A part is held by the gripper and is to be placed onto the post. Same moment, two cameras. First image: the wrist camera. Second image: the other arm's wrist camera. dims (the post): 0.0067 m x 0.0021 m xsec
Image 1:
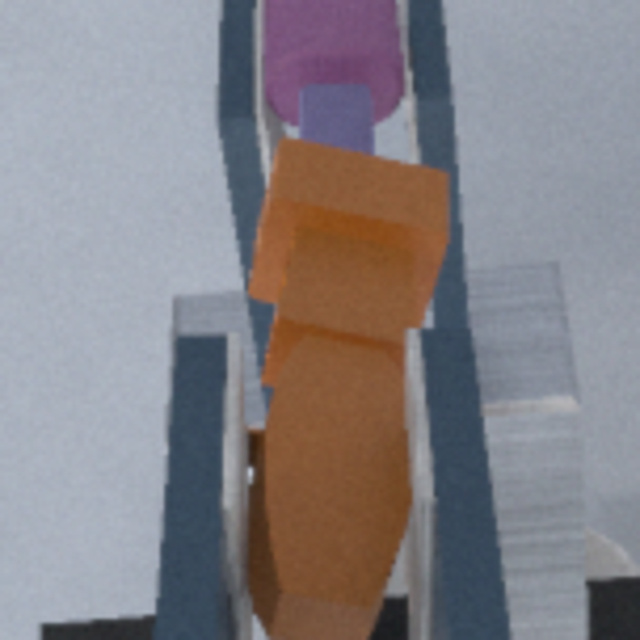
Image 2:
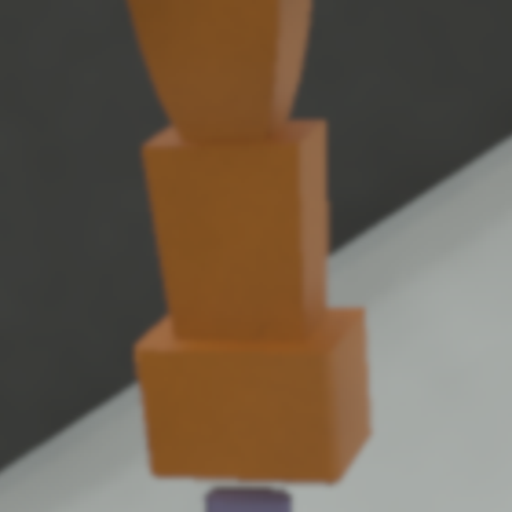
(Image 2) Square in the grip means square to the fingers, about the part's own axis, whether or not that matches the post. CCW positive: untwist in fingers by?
+14°
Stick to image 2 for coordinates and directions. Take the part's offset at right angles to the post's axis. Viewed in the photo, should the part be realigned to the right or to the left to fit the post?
Left
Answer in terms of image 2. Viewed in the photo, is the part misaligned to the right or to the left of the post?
Right
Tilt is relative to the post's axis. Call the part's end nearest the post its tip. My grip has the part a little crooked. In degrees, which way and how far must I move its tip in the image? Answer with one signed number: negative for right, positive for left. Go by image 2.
4°
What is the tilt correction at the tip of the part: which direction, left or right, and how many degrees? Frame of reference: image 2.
Left, 4°
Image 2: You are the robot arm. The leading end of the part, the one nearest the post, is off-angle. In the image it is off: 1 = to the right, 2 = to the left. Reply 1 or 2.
1
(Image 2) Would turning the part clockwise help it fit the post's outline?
No.
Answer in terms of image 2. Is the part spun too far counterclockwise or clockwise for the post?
Clockwise
